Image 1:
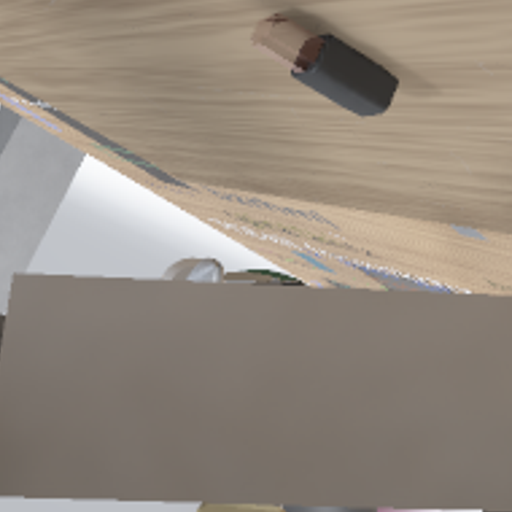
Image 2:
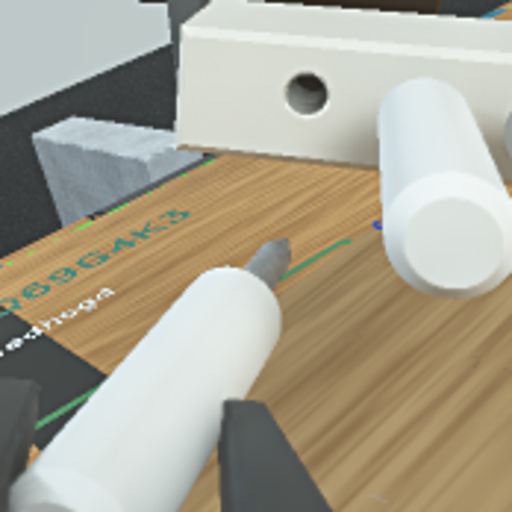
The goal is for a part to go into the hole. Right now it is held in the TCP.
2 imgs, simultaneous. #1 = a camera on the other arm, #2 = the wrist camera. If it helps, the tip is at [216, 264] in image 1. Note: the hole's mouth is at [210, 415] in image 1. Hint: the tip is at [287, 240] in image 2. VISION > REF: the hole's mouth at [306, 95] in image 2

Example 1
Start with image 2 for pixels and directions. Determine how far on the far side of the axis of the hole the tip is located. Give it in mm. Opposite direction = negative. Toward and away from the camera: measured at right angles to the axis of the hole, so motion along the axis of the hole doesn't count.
23.1

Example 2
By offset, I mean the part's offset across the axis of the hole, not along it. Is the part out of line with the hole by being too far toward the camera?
No

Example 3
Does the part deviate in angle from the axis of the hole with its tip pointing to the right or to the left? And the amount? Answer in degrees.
right, 9 degrees

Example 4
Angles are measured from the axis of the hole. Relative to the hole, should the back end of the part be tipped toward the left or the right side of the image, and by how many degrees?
Toward the right side, 9 degrees
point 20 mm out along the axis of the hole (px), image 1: [212, 420]
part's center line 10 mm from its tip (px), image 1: [207, 275]
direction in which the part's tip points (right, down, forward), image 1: [0.25, -0.41, -0.88]
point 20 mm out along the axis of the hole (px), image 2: [298, 124]
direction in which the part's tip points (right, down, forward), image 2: [0.37, -0.15, 0.92]
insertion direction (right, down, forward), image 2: [0.22, -0.16, 0.96]
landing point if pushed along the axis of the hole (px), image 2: [290, 227]
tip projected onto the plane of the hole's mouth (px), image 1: [215, 257]
